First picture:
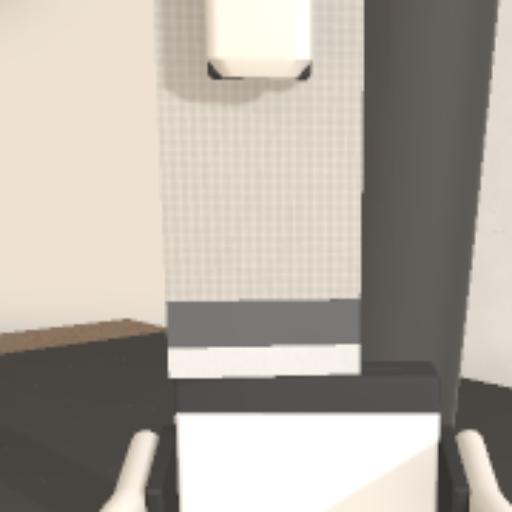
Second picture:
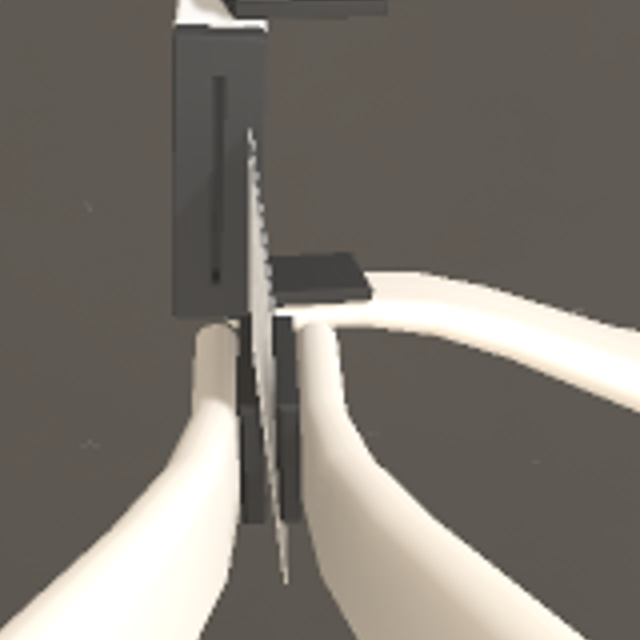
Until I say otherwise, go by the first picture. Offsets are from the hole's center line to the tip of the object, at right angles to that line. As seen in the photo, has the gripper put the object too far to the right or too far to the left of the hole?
It has put it too far to the left.

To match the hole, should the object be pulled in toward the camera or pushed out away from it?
Pushed out

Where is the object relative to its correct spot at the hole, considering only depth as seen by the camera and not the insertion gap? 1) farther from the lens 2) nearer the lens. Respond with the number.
2
